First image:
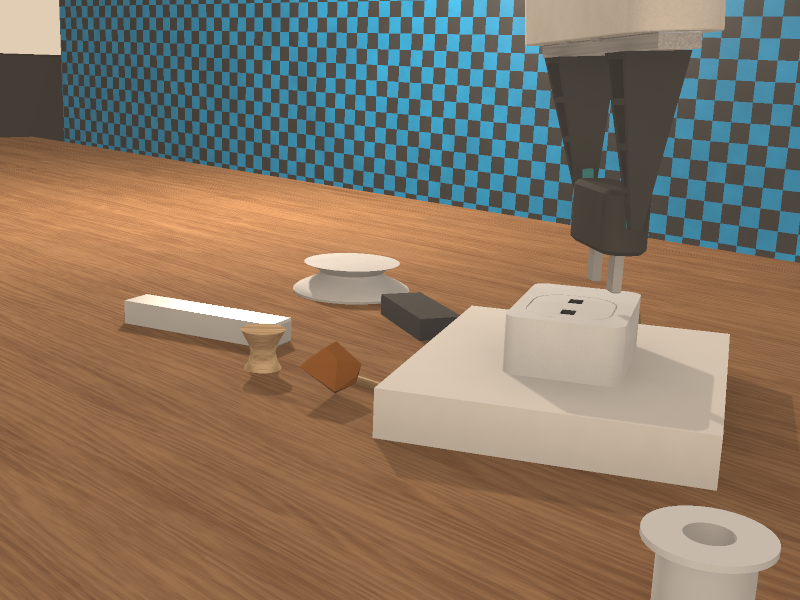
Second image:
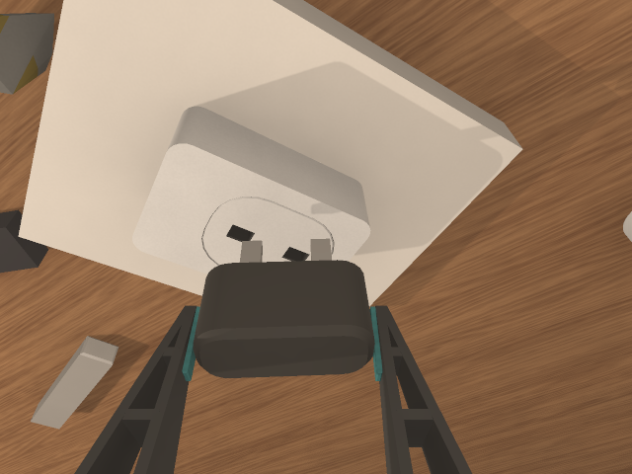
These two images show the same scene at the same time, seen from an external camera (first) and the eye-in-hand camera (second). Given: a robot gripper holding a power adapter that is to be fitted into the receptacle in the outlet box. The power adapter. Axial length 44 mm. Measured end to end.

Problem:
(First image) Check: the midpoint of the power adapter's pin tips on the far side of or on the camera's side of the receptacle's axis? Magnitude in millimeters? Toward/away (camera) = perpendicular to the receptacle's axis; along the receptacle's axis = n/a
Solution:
Camera's side, 2.4 mm
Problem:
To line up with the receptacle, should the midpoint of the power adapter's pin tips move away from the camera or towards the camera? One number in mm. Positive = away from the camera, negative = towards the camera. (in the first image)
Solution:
2.4
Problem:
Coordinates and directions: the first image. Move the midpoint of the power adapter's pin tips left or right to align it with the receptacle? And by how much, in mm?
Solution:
Left, 12.4 mm
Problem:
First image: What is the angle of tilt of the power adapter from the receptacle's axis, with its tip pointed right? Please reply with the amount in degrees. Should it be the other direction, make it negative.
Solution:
0
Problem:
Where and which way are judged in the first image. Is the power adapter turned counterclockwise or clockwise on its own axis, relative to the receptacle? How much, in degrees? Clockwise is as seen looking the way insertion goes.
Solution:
Counterclockwise, 30°
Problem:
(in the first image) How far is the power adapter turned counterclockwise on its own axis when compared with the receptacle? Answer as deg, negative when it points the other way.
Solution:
30
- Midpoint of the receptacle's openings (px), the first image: (572,306)
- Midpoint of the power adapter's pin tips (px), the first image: (603,286)
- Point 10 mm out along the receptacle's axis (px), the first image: (573,284)
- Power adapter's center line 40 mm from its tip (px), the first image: (611,192)
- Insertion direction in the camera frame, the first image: [-0.04, 0.97, 0.23]
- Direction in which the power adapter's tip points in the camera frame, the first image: [-0.04, 0.97, 0.23]
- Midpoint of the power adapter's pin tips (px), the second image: (286,243)
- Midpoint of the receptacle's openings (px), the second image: (268,245)
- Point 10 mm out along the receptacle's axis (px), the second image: (267,265)
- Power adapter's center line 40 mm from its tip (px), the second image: (285,345)
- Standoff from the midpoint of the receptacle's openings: 10.7 mm
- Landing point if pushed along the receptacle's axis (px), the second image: (287,222)
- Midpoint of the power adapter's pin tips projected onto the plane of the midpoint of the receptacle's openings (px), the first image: (601,310)
